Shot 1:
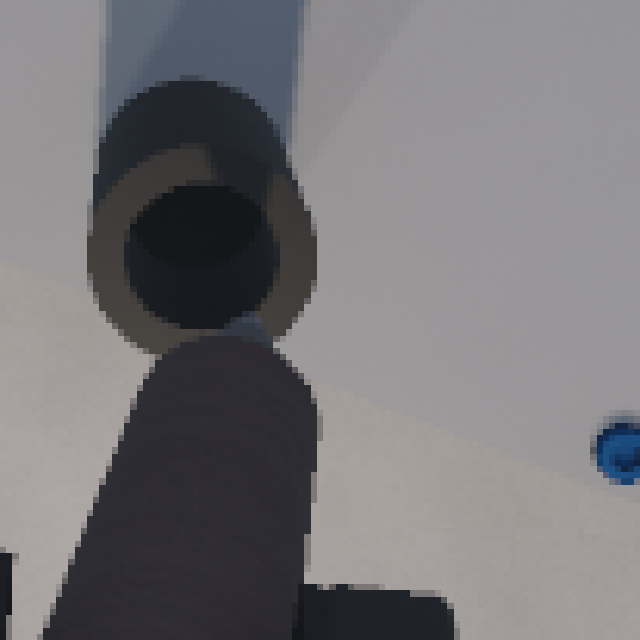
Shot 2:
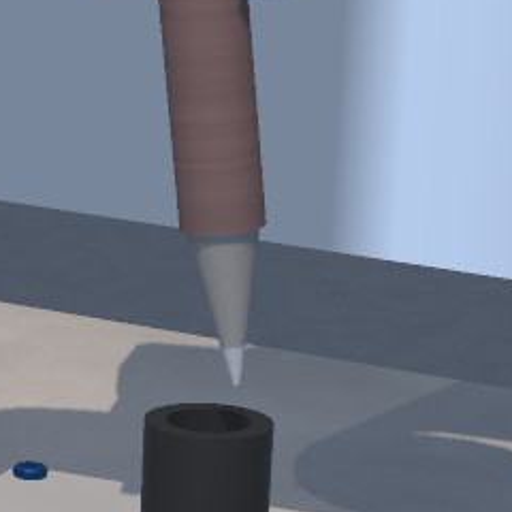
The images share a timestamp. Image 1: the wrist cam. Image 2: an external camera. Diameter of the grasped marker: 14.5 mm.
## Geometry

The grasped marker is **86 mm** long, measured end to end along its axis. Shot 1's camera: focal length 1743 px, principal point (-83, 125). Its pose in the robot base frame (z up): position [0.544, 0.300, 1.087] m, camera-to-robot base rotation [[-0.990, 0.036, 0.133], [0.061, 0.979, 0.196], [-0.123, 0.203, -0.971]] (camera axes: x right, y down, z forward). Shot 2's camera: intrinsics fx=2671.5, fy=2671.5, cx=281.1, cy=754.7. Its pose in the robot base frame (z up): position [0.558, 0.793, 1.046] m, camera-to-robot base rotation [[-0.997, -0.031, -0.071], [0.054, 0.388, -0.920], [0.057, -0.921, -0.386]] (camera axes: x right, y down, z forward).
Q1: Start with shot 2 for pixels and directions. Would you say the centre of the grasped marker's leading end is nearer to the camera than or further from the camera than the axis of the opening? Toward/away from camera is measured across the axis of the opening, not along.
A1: nearer
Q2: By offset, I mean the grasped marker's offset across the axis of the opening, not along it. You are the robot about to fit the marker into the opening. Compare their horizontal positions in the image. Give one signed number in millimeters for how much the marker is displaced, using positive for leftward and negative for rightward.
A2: -4.3 mm
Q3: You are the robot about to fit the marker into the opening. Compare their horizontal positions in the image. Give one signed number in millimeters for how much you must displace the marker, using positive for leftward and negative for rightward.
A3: +4.3 mm
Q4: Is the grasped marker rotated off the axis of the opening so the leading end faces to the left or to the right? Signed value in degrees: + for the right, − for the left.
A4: 8
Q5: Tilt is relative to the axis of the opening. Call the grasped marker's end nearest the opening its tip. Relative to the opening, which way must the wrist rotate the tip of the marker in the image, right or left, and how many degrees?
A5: Left, 8 degrees
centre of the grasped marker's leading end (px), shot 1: (250, 320)
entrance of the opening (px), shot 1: (201, 257)
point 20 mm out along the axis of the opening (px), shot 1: (209, 321)
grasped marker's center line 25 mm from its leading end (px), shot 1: (227, 414)
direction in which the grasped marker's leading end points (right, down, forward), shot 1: [0.25, -0.19, 0.95]
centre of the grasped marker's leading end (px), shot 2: (236, 383)
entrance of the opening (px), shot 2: (209, 420)
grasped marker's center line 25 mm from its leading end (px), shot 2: (223, 237)
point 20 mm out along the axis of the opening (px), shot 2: (214, 305)
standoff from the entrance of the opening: 7.7 mm
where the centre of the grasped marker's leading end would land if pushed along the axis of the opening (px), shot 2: (234, 427)
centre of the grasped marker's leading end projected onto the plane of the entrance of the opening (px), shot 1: (245, 296)
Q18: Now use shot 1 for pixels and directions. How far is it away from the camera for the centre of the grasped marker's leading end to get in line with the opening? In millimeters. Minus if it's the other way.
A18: -4.5
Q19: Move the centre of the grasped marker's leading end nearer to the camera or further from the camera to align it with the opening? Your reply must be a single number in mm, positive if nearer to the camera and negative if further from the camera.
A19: 4.5
